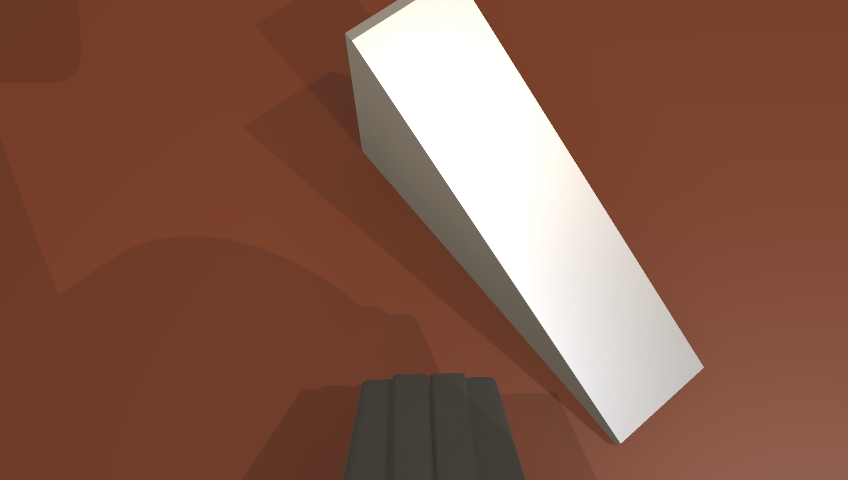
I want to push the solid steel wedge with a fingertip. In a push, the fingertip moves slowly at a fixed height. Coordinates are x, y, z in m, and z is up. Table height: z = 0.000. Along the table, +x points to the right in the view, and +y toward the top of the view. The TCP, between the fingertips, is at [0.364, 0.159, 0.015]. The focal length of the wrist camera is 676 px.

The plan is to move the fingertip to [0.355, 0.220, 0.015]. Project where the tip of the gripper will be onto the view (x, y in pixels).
[389, 124]

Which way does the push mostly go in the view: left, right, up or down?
up

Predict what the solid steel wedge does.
It slides, and turns clockwise by about 15° (seen from above).
